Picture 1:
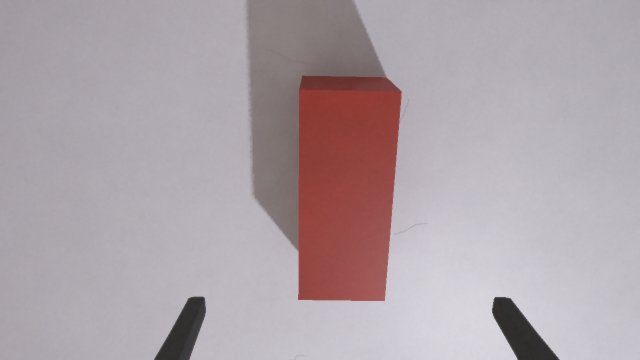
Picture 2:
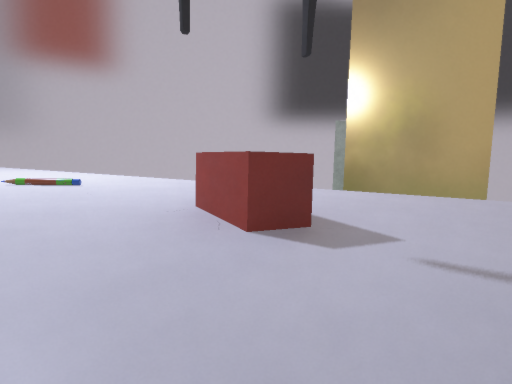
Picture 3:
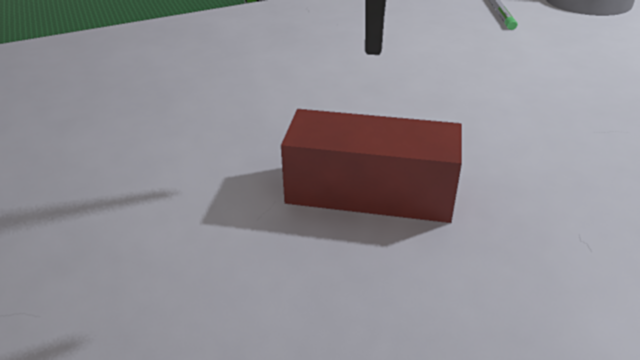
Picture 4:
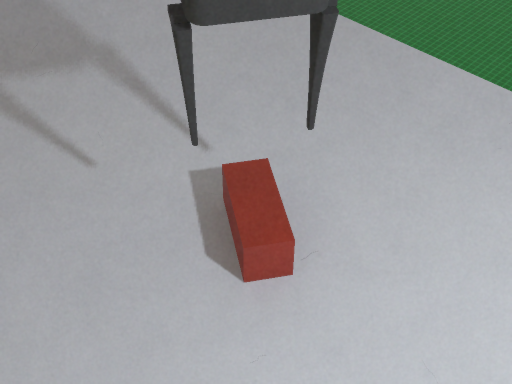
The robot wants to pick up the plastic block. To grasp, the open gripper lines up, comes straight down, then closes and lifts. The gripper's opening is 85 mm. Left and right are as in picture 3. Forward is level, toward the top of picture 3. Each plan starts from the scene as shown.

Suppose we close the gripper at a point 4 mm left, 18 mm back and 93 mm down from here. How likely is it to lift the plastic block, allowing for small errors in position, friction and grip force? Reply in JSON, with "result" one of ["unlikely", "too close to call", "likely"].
{"result": "too close to call"}

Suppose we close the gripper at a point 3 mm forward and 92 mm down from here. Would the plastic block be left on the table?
No.

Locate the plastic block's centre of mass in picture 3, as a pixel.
(371, 164)

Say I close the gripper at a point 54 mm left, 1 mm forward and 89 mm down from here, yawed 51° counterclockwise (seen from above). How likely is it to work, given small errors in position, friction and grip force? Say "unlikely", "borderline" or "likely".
unlikely

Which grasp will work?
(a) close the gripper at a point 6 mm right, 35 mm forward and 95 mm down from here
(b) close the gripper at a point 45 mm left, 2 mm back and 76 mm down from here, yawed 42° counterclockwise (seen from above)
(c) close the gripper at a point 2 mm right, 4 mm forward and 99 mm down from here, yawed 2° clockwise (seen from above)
(c)

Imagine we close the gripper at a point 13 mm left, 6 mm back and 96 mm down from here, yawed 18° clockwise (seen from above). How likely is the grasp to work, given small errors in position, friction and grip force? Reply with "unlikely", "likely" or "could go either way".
likely

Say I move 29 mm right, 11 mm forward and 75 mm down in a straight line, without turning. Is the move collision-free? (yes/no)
yes

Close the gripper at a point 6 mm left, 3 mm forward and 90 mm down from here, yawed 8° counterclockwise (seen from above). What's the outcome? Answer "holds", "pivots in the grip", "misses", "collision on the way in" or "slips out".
holds

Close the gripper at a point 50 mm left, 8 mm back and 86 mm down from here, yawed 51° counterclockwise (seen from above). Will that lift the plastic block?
No.

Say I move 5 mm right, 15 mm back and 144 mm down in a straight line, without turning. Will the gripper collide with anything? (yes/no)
yes

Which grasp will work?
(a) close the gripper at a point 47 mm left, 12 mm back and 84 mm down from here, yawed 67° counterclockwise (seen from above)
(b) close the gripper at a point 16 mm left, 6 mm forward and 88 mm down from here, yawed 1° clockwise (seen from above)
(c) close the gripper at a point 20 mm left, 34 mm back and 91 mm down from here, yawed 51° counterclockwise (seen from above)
(b)

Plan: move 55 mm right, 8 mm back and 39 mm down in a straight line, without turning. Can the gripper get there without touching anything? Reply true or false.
true
